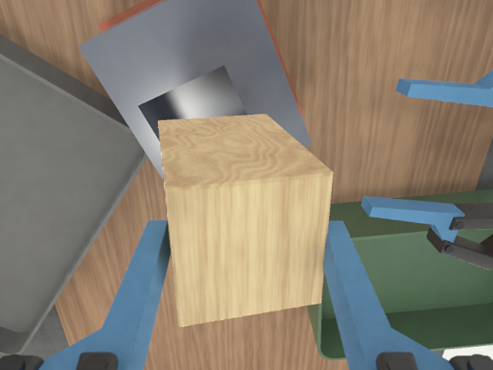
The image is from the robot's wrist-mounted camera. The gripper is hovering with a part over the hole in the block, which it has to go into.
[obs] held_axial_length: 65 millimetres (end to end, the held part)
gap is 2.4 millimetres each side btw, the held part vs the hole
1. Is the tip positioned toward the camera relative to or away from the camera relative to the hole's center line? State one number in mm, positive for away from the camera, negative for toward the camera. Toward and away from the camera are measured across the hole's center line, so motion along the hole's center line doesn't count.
-1.2
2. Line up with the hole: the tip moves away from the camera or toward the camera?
Away
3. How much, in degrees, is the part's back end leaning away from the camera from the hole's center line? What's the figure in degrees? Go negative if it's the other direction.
-7
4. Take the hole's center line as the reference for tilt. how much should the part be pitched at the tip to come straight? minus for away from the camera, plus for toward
+7°
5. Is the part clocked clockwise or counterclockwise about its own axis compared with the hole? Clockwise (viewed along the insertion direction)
Clockwise
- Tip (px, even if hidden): (215, 167)
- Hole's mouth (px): (202, 127)
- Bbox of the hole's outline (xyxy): [137, 65, 262, 181]
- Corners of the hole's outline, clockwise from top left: (137, 105), (224, 65), (262, 147), (183, 181)
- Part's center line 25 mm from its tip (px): (226, 192)
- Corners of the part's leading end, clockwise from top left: (160, 122), (263, 115), (262, 206), (169, 216)
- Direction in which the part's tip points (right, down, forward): [-0.23, -0.40, 0.89]
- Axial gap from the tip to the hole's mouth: 46.0 mm
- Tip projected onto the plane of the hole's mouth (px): (216, 126)
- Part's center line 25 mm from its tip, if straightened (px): (214, 199)
